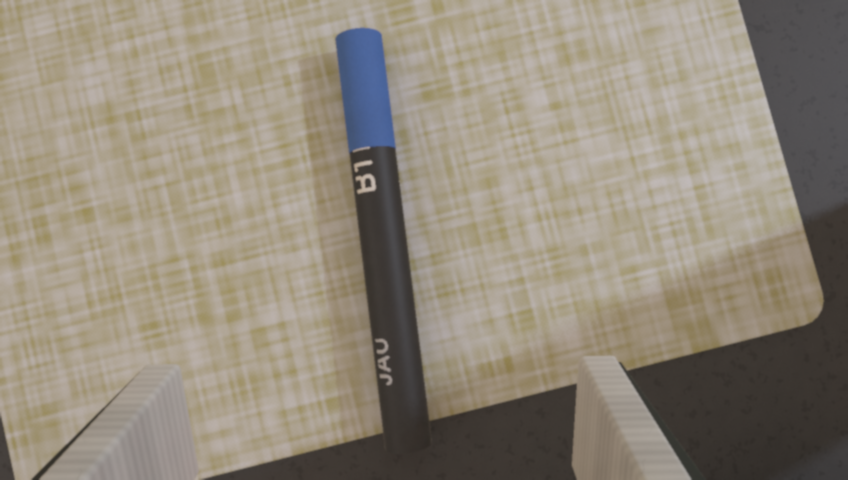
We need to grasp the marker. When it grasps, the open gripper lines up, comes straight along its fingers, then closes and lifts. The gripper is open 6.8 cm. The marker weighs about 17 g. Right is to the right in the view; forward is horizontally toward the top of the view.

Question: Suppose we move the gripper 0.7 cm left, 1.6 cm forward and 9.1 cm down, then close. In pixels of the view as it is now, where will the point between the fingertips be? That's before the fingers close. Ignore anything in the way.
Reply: [387, 296]

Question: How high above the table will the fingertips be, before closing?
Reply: 0.7 cm

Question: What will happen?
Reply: It's held firmly, and lifts cleanly.

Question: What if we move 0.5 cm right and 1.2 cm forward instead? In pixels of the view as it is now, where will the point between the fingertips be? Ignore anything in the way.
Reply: [411, 346]

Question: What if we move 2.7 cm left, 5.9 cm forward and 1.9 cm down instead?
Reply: [265, 116]

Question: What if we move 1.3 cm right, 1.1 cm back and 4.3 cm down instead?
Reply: [448, 413]

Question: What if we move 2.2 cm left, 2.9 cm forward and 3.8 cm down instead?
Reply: [305, 256]

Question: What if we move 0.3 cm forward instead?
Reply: [382, 396]

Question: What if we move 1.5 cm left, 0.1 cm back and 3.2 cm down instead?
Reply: [329, 382]

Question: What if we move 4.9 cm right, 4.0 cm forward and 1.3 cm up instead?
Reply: [689, 178]
